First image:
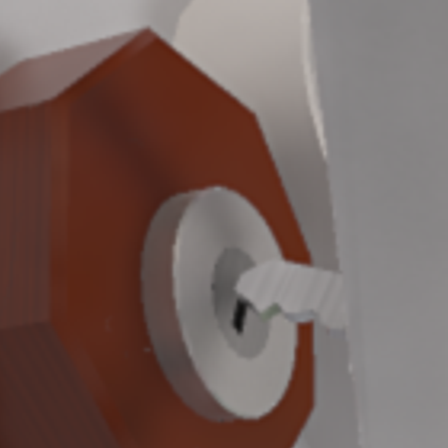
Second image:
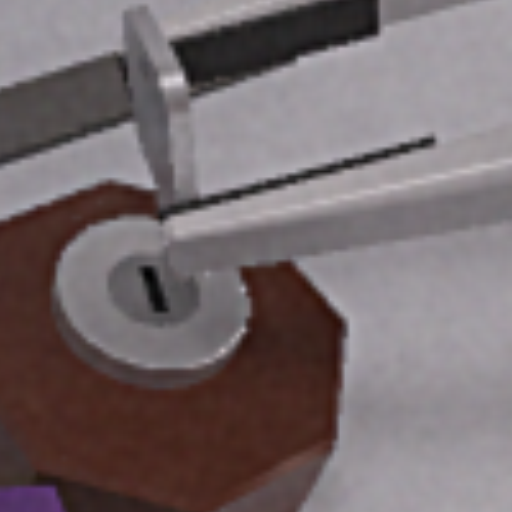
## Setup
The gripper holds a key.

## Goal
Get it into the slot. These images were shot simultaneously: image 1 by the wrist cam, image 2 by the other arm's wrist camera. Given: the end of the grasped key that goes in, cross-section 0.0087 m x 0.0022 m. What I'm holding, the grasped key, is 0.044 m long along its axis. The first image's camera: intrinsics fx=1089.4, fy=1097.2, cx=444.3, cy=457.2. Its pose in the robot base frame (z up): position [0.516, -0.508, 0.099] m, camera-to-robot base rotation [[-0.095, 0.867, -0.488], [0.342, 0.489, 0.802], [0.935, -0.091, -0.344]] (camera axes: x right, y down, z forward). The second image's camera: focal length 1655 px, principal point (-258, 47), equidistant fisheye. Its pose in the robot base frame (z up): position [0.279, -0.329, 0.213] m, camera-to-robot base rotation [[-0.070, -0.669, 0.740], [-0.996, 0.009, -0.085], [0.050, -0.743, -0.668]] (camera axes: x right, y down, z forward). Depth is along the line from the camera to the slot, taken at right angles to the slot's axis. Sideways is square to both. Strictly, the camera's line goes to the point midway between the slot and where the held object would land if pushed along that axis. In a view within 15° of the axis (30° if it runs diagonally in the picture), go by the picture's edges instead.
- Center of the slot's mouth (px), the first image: (242, 303)
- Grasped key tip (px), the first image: (240, 286)
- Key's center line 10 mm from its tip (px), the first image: (311, 301)
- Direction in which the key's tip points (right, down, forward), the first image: [-0.95, -0.23, 0.23]
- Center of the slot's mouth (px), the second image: (154, 289)
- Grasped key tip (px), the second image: (176, 281)
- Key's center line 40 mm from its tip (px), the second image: (154, 58)
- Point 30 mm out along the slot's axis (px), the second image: (202, 150)
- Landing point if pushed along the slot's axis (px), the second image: (174, 288)
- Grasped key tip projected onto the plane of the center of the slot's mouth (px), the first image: (230, 288)

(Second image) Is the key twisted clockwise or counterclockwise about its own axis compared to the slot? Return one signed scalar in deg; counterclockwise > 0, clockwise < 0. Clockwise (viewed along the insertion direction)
0.0

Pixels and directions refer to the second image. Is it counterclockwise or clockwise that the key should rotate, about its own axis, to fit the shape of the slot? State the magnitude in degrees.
0.0 deg

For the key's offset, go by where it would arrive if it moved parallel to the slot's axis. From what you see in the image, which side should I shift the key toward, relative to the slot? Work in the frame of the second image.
The left

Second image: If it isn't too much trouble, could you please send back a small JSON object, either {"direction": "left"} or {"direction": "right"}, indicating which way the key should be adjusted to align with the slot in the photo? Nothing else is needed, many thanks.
{"direction": "left"}

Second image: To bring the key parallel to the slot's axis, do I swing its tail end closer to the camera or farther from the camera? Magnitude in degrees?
Closer, 4.3 deg

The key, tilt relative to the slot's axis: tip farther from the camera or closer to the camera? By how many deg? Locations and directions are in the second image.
Closer, 4.3 deg

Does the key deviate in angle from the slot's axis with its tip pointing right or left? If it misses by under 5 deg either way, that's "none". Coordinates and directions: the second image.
Right

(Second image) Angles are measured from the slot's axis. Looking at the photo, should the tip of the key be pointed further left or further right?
It should be pointed further left.

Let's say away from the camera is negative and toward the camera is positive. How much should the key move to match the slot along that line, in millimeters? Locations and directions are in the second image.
+2 mm

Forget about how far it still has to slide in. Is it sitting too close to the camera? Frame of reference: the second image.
No
